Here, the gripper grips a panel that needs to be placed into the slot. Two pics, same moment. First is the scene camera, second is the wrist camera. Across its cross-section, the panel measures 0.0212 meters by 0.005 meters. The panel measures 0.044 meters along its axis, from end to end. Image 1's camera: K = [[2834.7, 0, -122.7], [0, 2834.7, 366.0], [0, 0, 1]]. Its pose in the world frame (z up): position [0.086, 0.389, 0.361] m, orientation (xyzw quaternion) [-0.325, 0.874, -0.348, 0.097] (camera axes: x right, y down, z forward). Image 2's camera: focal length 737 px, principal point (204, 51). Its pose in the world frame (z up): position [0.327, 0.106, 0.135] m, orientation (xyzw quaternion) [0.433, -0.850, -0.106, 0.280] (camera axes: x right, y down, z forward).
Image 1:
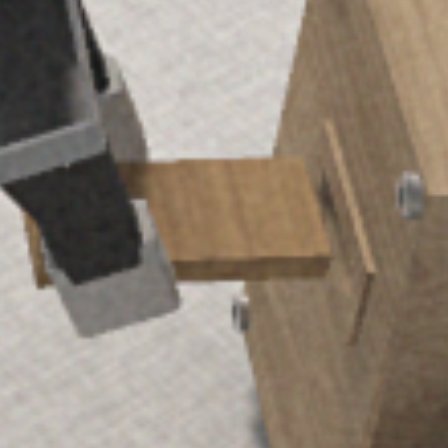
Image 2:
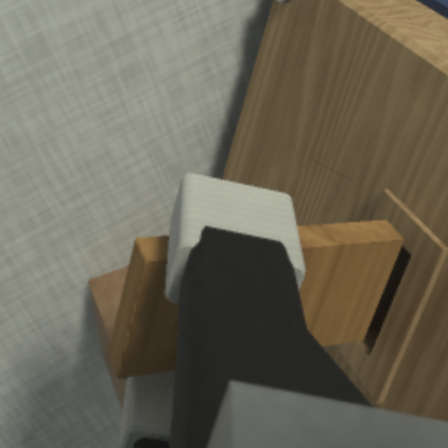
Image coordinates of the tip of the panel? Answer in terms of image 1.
(315, 216)
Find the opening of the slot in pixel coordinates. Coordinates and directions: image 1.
(335, 232)
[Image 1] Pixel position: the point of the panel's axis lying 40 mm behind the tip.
(56, 224)
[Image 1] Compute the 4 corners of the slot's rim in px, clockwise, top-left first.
(324, 168), (354, 271), (347, 297), (318, 195)
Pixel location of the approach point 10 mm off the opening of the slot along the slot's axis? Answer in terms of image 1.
(271, 234)
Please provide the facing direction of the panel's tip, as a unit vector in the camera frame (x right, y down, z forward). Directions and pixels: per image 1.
[0.99, -0.04, 0.11]
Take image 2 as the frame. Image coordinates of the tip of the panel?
(375, 280)
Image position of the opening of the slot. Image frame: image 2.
(380, 296)
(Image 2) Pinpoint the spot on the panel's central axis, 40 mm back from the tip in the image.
(154, 306)
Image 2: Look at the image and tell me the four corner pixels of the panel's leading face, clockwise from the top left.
(387, 219), (405, 239), (364, 339), (348, 318)
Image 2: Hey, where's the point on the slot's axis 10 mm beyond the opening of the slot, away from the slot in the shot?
(332, 301)
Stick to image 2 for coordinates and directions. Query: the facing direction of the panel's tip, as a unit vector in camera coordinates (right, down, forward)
[0.90, 0.05, 0.44]
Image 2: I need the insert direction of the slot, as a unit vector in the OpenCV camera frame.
[0.89, 0.05, 0.45]
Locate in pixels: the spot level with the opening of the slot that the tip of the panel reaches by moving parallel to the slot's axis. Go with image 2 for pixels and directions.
(387, 279)
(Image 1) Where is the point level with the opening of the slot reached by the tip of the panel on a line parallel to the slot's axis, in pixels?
(331, 215)
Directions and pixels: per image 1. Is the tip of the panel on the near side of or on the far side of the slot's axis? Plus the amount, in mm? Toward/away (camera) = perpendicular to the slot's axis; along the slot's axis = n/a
far side, 2.5 mm
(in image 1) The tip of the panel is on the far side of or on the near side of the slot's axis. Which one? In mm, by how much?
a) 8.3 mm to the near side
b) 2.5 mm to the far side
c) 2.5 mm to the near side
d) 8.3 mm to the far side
b
